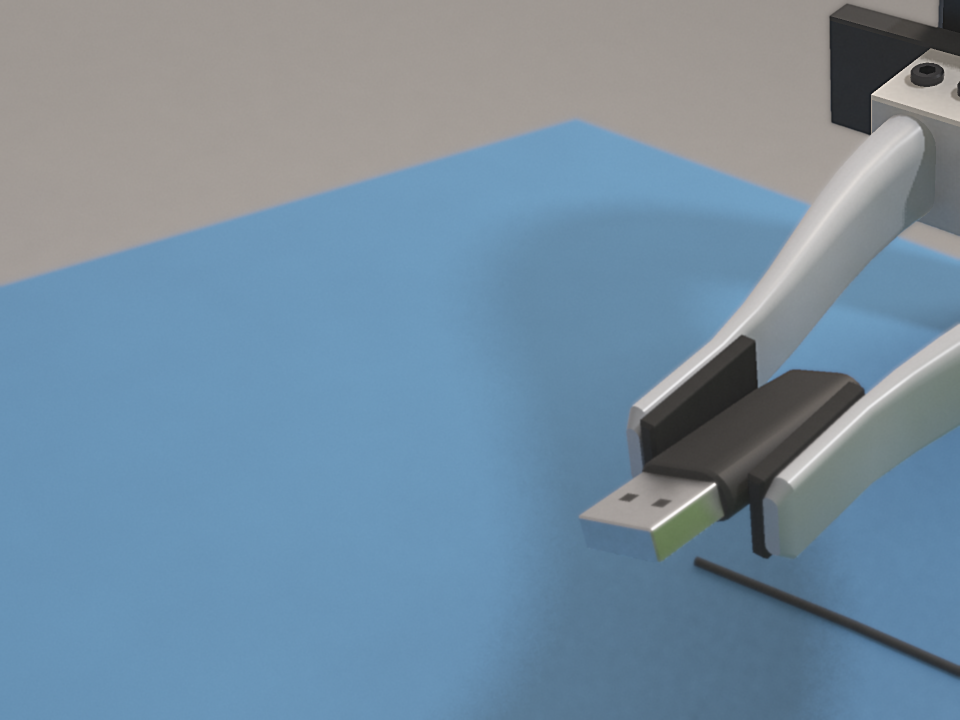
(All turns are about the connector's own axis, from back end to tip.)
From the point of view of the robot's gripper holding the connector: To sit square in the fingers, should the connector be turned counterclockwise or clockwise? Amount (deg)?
19° counterclockwise
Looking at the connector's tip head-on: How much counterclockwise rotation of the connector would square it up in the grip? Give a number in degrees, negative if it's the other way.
-19
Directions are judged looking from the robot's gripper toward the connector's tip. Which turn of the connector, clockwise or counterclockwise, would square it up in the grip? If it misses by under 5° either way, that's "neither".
Counterclockwise
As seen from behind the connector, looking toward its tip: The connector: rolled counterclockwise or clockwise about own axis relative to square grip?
Clockwise
